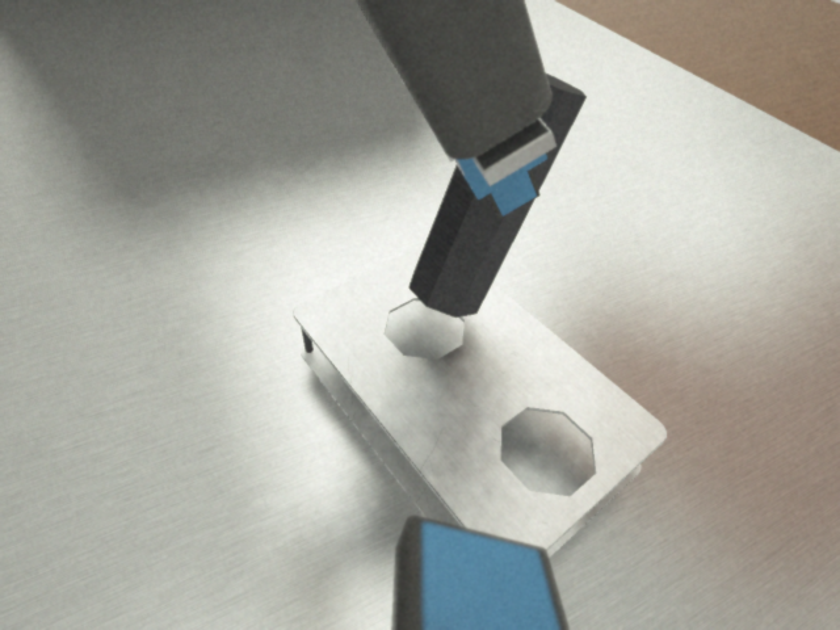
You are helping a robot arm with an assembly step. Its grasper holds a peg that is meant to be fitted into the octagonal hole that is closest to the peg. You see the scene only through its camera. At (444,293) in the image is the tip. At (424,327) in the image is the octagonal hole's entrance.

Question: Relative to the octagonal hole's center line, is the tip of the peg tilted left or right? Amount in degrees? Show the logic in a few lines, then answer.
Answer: Tip at (444,293)
50 mm back along its center line: (483,205)
If it were straight, that would be at (453,212)
The difference has a component of 30.7 px right
At about 2.26 px/mm, that's 30.7 / 2.26 = 13.6 mm
Its rear end leans asin(13.6 / 50) = 16° that way, so its tip points left
Answer: left, 16°
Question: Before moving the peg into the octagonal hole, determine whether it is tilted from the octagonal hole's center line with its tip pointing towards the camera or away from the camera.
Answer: towards
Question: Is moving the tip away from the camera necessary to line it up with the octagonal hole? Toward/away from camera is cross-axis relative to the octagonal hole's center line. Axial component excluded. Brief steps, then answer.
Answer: Tip at (444,293), octagonal hole at (424,327)
Gap along the axis ≈ 18.2 mm
Pushed straight in, it lands at (441,317)
Its miss has a component of 11.2 px away from the camera
Scale that way ≈ 1.43 px/mm
Offset = 11.2 / 1.43 = 7.8 mm
Answer: no
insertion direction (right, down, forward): [-0.04, 0.68, 0.73]
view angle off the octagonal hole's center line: 41°
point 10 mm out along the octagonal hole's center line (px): (425,314)
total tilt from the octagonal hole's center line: 21°
